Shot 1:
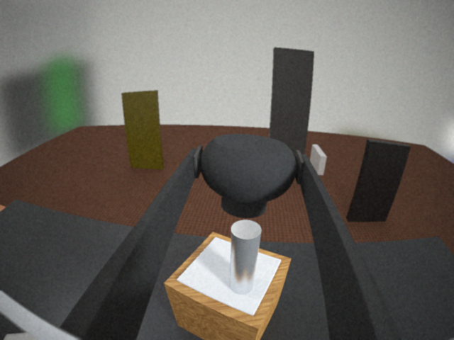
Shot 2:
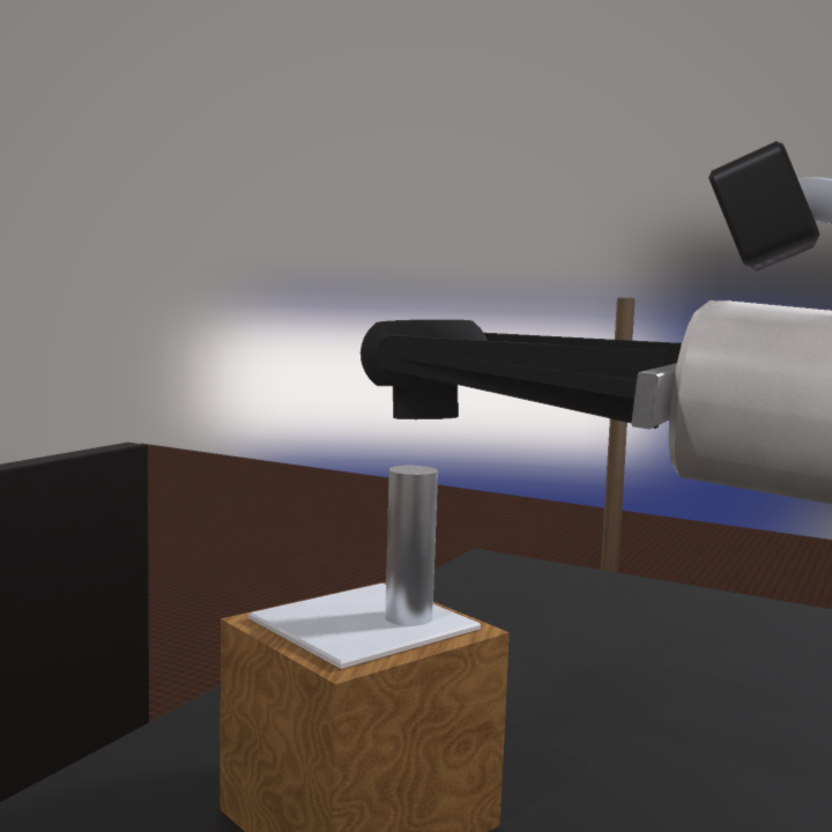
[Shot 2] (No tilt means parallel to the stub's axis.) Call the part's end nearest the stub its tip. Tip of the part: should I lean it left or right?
Left.
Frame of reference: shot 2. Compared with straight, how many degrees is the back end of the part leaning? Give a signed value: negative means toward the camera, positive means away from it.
+5°
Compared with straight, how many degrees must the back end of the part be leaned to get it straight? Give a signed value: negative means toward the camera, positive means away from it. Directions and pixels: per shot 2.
-5°
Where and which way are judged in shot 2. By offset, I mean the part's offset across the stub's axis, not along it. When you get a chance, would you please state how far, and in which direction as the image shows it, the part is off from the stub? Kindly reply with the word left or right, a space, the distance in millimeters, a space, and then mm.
right 4 mm
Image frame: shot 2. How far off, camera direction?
5 mm too close to the camera.
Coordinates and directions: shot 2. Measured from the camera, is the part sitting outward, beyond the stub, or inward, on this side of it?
Inward
